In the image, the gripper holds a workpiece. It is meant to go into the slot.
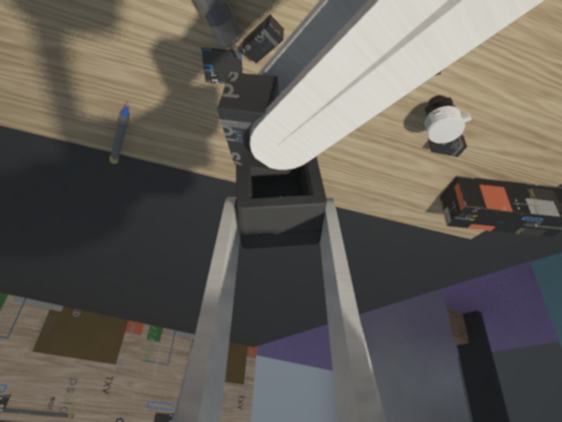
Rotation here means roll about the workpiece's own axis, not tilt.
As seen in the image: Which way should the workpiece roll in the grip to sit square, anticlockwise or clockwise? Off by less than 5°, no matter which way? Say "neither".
Anticlockwise
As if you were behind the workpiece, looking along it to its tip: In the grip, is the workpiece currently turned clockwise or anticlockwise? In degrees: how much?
Clockwise, 17°
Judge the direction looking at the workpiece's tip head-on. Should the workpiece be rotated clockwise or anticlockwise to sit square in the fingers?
Clockwise
